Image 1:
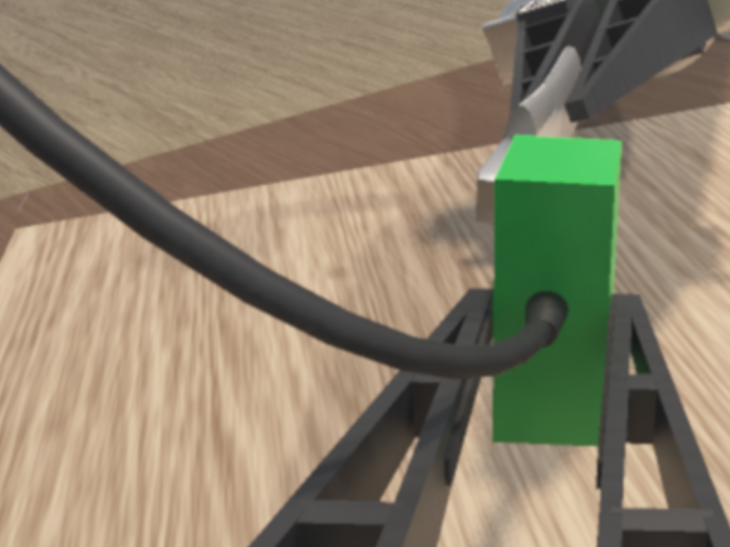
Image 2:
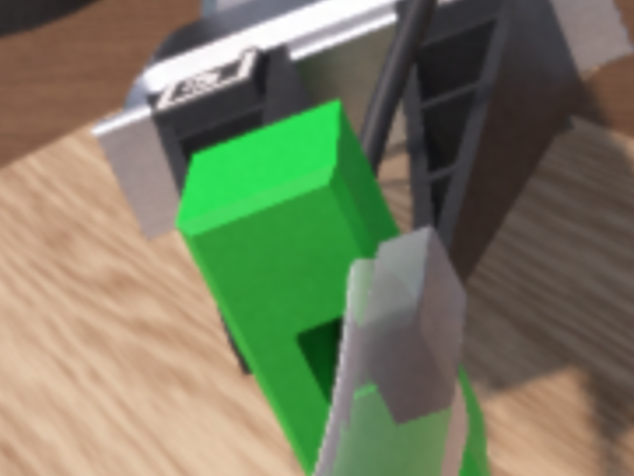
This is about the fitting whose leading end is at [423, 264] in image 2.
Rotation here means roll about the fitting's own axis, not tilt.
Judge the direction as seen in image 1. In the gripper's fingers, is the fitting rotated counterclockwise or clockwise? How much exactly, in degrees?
clockwise, 23 degrees

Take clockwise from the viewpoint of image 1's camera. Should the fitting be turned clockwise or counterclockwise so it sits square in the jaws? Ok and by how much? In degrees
counterclockwise, 23 degrees

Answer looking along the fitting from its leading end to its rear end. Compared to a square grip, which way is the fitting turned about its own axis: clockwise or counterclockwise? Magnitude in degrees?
clockwise, 23 degrees

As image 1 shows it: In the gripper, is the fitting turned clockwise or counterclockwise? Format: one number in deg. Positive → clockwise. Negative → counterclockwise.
23
